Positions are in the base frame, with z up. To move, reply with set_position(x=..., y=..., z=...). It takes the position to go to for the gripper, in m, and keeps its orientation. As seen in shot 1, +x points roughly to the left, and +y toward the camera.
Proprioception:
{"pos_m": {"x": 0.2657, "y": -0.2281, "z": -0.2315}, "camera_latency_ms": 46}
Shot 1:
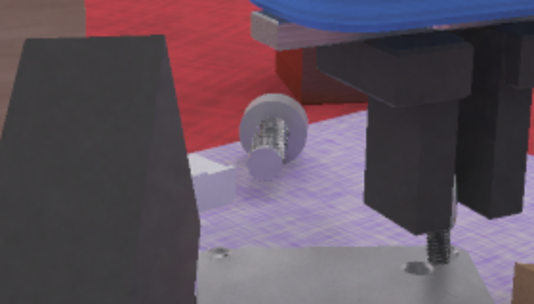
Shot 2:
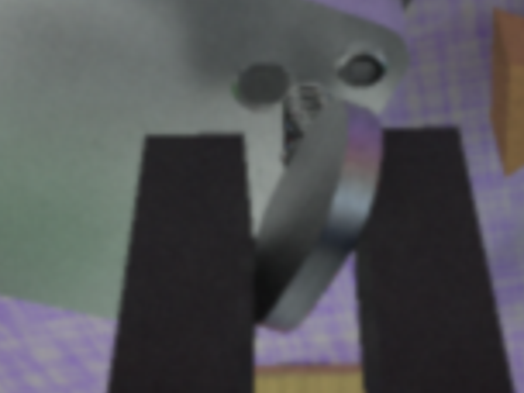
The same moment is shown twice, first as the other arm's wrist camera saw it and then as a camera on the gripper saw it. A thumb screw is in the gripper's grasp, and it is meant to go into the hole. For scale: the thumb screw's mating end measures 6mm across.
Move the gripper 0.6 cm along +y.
set_position(x=0.2657, y=-0.2221, z=-0.2315)
